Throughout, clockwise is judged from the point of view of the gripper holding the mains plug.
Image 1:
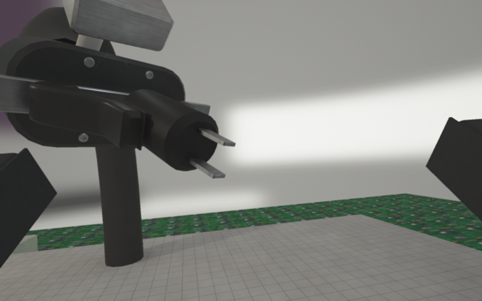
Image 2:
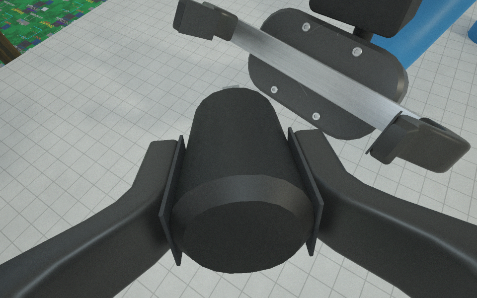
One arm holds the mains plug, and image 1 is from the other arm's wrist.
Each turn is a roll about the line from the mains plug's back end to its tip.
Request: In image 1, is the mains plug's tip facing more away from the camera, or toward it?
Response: toward

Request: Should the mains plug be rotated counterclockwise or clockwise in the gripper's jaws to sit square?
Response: clockwise

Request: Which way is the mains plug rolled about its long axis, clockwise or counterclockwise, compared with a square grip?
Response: counterclockwise
